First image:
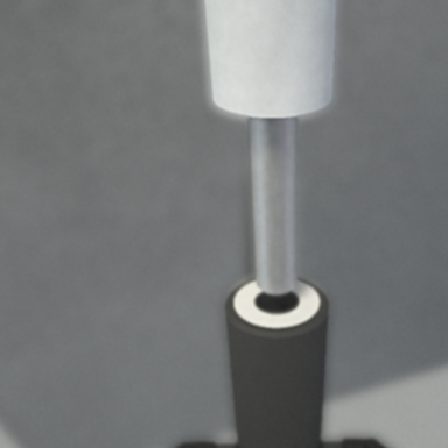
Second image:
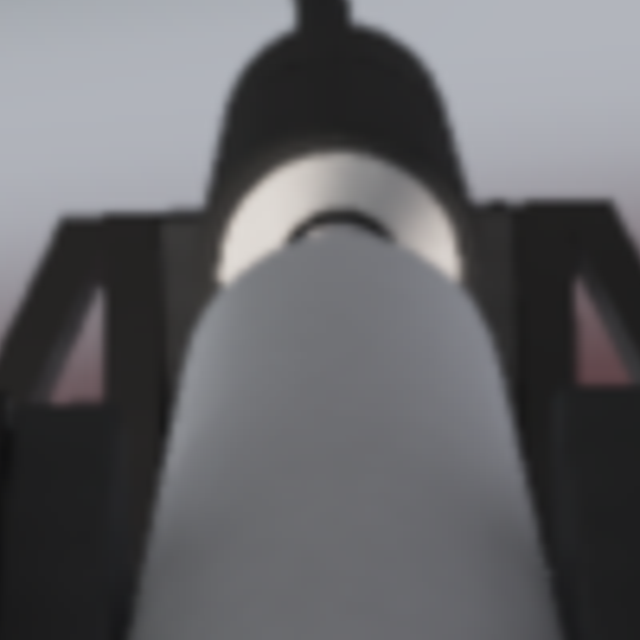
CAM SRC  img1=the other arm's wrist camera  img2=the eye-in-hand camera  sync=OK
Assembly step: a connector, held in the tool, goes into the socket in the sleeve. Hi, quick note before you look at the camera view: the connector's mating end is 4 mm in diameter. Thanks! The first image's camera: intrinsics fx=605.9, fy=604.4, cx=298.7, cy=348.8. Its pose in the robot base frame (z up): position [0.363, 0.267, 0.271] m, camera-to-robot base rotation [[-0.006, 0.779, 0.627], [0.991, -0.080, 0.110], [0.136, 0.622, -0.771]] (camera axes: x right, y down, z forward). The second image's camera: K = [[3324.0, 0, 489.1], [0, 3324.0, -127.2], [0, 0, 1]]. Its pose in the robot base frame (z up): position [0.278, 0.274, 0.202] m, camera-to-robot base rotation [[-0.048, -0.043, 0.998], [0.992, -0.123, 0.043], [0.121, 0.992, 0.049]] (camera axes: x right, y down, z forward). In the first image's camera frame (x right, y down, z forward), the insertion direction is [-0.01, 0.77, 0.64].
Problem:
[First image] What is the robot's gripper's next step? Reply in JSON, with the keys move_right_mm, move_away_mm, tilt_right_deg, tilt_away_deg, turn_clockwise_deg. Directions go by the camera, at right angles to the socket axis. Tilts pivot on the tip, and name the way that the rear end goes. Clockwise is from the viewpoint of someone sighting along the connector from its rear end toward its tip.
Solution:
{"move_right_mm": 0.0, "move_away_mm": -0.1, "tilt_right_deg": 0, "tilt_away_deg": 0, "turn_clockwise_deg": 0}
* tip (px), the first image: (276, 287)
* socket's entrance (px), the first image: (276, 301)
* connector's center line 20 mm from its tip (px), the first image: (272, 69)
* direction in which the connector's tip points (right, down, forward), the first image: [-0.01, 0.76, 0.64]
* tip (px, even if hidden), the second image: (339, 276)
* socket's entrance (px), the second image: (339, 270)
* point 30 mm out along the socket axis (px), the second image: (346, 476)
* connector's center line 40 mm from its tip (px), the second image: (344, 595)
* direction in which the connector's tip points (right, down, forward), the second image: [-0.05, -0.07, 1.00]
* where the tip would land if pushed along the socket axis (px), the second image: (339, 268)
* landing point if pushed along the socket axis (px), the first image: (276, 300)
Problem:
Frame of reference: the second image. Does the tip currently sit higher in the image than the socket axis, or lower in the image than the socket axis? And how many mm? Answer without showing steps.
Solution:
higher, 0.1 mm
